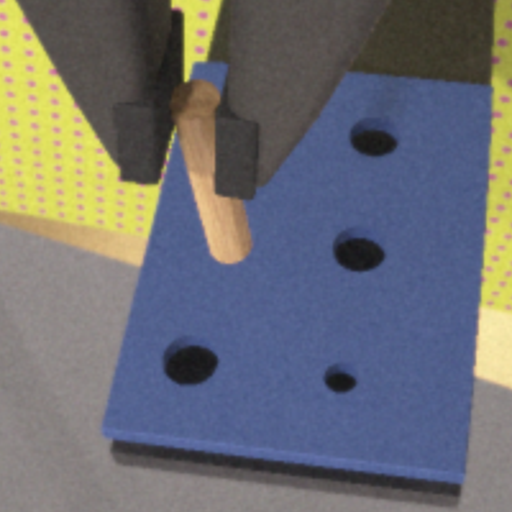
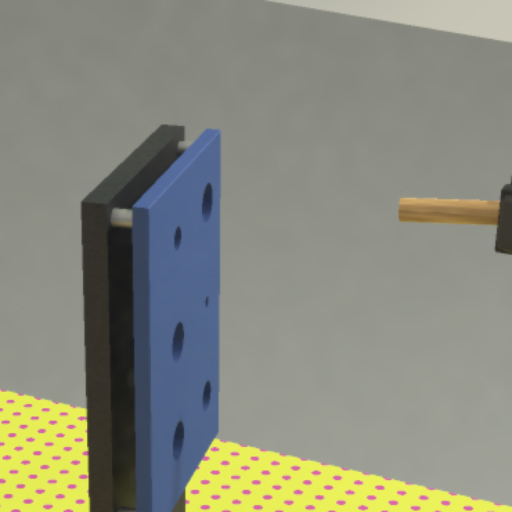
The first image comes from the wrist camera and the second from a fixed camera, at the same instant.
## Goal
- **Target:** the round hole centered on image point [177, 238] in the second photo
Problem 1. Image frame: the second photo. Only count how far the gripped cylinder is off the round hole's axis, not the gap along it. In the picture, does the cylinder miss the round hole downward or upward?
It misses upward in the picture.
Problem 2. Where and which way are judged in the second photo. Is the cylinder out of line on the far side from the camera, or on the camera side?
On the far side from the camera, 12.0 mm.
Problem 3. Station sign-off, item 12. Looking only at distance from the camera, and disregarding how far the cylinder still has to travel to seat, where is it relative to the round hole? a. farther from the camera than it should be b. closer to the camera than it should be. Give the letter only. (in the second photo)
a
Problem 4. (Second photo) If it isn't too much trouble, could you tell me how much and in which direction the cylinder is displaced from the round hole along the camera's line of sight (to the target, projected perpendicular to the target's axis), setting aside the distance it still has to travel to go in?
12.0 mm away from the camera
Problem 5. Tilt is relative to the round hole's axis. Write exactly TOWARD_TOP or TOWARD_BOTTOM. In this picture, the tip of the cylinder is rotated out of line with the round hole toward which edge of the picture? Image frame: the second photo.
TOWARD_BOTTOM
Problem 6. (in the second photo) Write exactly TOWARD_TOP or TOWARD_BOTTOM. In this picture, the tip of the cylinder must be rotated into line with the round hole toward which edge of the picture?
TOWARD_TOP
